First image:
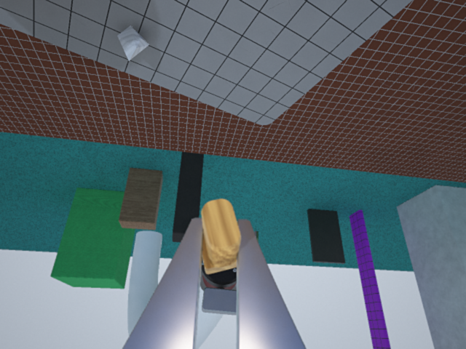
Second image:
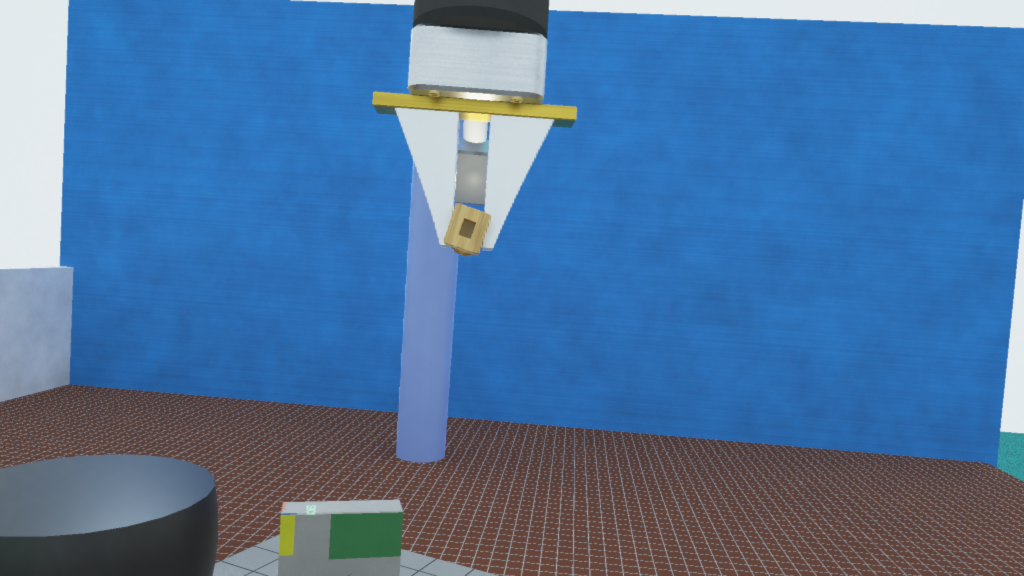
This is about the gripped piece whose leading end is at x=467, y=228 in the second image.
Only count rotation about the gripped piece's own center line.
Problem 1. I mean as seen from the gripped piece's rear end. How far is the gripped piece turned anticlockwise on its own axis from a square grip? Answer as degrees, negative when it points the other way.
15
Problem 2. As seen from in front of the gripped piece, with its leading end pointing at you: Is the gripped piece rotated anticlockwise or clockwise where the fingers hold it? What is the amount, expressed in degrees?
Clockwise, 15°
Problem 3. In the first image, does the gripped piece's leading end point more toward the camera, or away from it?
Away
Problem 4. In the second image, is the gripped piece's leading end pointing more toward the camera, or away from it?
Toward
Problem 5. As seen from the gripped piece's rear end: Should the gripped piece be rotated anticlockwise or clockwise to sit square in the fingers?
Clockwise
